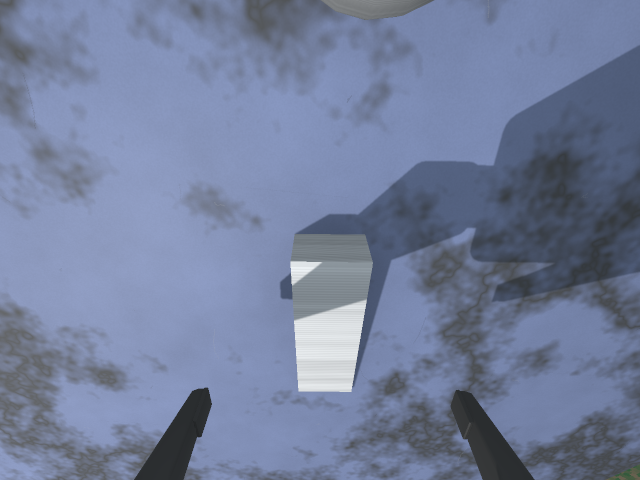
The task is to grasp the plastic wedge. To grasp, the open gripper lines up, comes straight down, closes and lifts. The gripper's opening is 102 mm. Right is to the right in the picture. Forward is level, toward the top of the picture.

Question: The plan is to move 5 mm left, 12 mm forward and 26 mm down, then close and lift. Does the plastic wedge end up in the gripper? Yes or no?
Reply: No
